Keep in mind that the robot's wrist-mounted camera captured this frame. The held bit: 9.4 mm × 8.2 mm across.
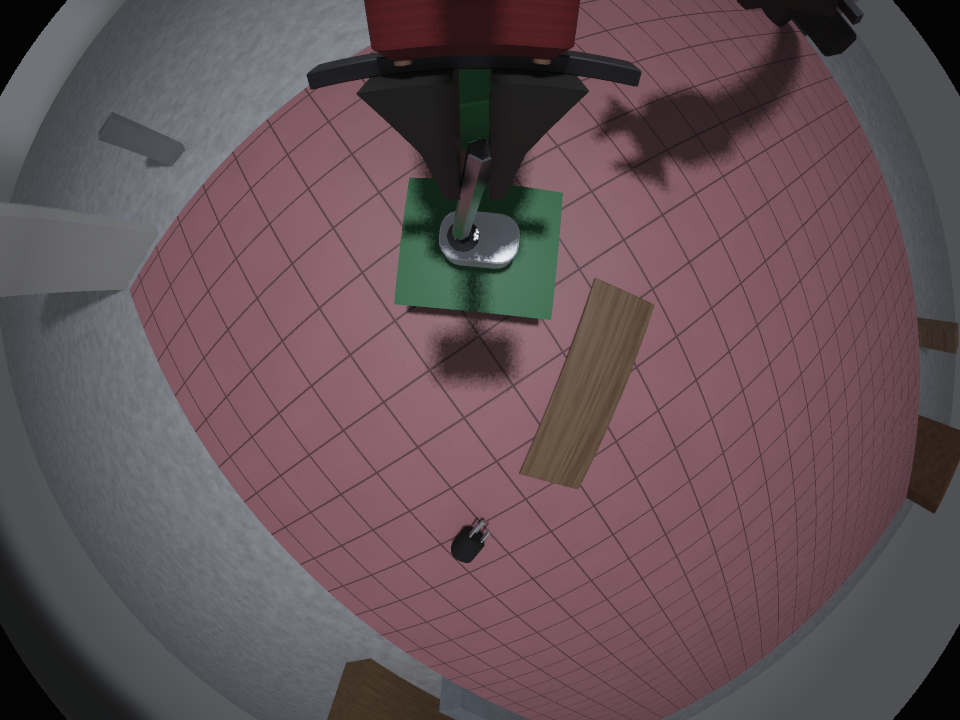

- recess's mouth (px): (463, 235)
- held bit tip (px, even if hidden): (460, 232)
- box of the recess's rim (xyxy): [455, 227, 470, 243]
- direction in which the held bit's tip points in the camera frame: [-0.13, -0.04, 0.99]

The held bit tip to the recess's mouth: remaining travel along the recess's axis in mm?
Unclear from nearly end-on: probably 21 to 43 mm. A look from the side would settle it.
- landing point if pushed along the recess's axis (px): (462, 241)

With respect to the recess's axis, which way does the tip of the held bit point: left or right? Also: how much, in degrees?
7° left

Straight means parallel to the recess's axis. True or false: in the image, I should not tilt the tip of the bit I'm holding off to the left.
True

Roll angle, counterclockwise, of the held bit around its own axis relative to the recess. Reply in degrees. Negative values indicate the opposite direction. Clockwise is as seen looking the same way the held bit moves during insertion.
+6

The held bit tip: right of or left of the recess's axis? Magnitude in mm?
0 mm

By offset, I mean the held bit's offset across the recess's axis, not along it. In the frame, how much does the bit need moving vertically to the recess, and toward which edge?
4 mm, toward the top edge

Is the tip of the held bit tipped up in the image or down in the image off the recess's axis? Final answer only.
down

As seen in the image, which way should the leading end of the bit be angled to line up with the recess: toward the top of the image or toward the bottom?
top
